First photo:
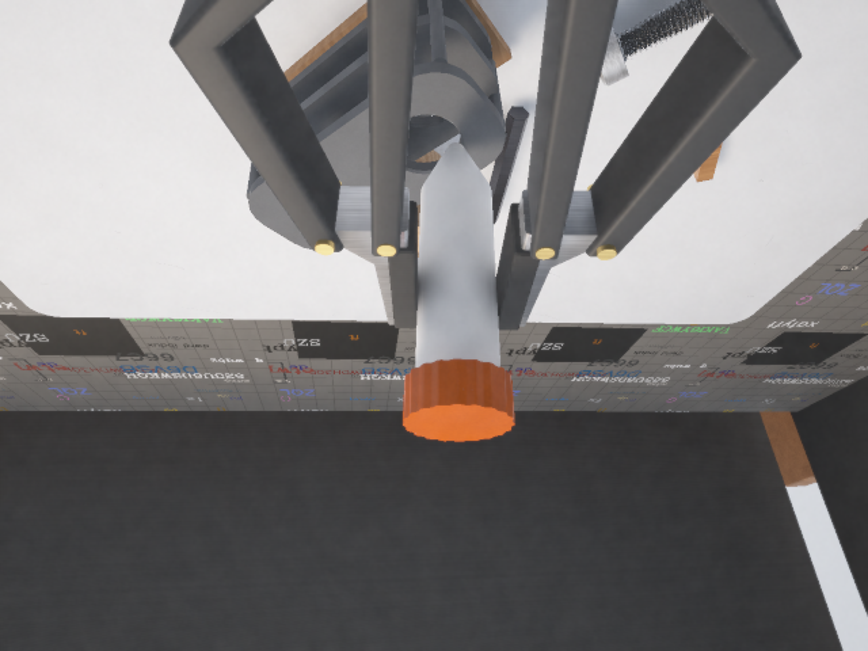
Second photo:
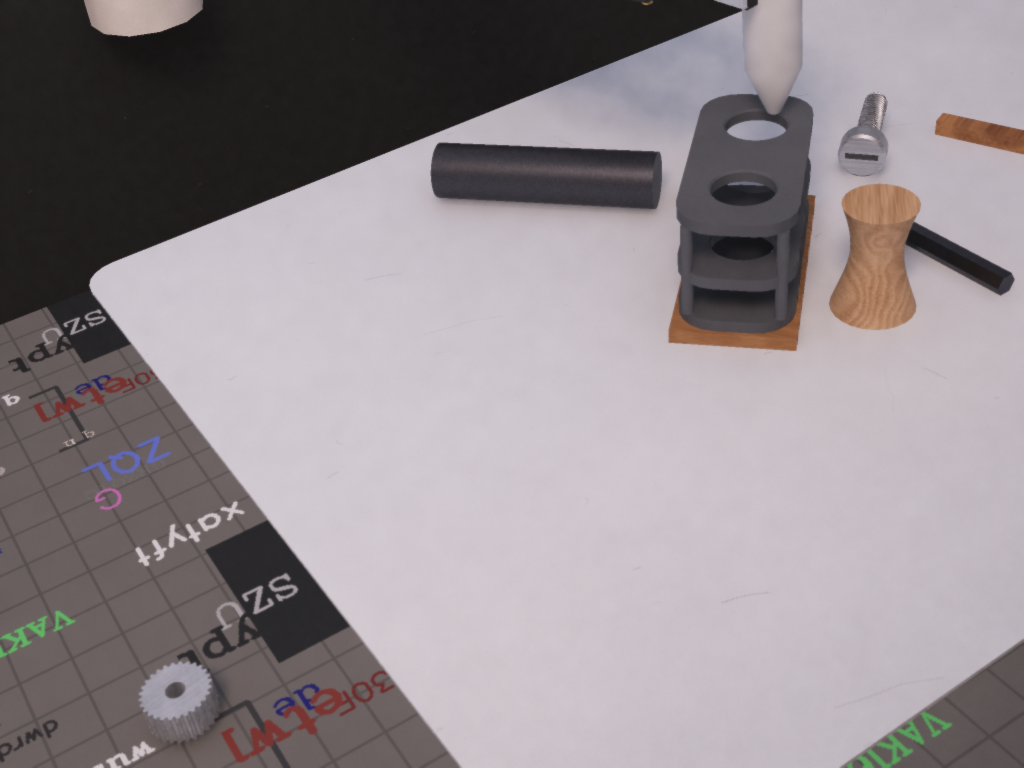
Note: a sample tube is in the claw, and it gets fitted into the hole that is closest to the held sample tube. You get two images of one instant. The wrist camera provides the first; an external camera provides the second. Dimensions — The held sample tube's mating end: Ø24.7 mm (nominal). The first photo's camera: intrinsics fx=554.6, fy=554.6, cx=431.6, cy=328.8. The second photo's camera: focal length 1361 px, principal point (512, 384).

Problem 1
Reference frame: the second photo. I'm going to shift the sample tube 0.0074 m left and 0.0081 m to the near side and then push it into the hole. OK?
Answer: Not yet. Tilt the sample tube's rear end 2.2 deg right and 2.6 deg to the far side, pivoting on its tip. Then make that move, and guide it straight in.

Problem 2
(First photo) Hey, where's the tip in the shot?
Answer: (455, 149)

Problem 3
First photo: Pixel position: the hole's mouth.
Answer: (425, 145)

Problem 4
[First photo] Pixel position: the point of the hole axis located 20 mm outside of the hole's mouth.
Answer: (427, 186)

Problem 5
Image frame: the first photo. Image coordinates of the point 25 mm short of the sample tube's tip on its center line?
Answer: (456, 200)

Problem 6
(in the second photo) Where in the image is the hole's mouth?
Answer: (756, 124)

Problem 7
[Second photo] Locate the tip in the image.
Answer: (774, 110)

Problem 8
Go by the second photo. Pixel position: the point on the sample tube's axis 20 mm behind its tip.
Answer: (773, 69)

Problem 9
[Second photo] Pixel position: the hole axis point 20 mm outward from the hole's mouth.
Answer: (757, 82)

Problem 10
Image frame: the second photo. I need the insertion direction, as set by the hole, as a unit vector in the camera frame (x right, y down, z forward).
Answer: [0.10, 0.77, 0.62]

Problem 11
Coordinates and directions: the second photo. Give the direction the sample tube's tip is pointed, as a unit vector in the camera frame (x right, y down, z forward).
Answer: [0.14, 0.75, 0.65]

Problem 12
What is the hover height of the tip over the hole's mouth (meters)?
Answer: 0.0020

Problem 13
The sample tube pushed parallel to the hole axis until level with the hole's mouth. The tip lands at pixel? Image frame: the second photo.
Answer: (774, 114)

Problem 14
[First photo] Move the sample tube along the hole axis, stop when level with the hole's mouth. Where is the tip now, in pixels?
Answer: (455, 145)
